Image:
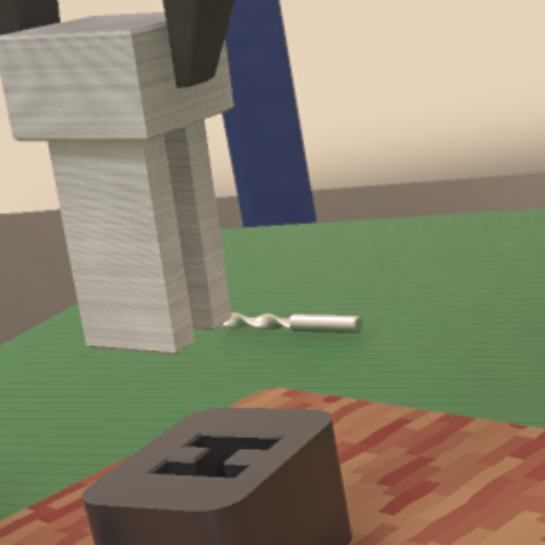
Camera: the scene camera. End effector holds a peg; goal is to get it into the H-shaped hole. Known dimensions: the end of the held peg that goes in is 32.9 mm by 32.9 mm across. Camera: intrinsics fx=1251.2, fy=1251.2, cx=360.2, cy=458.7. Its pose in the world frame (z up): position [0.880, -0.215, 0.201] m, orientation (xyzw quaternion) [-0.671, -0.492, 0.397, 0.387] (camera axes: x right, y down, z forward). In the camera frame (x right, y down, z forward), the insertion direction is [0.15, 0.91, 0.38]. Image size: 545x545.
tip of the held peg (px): (160, 334)
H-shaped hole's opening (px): (216, 453)
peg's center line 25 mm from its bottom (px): (148, 256)
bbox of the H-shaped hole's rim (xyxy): [155, 433, 277, 476]
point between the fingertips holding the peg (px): (121, 85)
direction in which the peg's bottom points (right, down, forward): [0.09, 0.90, 0.42]
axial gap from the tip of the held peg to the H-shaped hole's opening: 47.9 mm
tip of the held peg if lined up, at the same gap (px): (187, 318)
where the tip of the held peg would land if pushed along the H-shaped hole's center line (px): (191, 472)
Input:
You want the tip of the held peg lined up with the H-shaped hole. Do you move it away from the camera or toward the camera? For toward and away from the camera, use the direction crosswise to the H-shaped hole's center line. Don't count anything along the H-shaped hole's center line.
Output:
away
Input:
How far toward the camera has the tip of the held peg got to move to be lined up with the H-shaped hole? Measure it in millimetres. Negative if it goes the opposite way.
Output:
-11.7
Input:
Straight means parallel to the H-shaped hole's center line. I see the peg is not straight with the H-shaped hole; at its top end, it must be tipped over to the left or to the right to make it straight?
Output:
It must be tipped to the left.
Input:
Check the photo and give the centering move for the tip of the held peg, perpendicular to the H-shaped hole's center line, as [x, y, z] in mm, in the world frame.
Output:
[-11.7, 9.4, 0.0]
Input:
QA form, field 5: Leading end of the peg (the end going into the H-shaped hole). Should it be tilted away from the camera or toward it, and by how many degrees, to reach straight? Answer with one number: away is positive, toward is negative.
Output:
-3°
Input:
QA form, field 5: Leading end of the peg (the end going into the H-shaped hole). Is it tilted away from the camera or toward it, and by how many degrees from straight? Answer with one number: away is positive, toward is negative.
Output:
3°
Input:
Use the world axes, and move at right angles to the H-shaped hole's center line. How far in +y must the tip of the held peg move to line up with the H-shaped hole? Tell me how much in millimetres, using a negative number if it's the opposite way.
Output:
+9.4
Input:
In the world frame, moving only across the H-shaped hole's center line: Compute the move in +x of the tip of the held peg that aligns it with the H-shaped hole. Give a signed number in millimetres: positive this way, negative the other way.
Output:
-11.7
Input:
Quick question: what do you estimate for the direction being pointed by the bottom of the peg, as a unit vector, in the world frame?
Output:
[-0.05, -0.06, -1.00]
